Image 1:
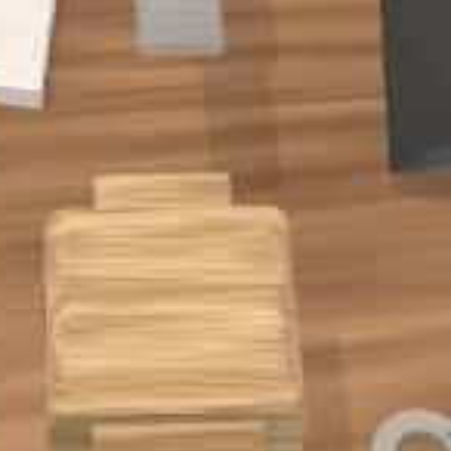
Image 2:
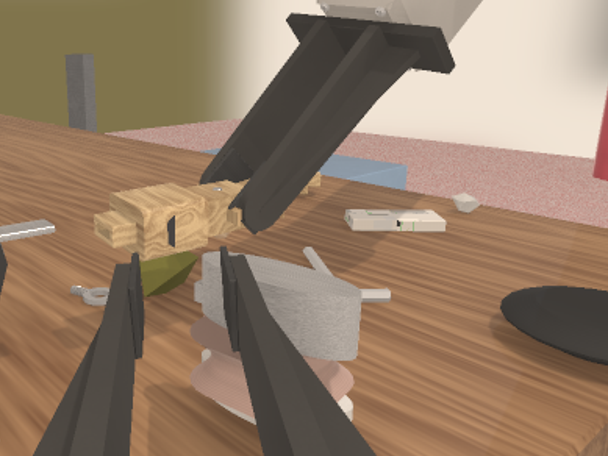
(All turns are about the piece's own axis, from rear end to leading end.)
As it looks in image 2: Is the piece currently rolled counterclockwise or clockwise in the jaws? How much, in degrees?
counterclockwise, 4°

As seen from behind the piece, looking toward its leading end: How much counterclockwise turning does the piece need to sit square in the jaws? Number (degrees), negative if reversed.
+4
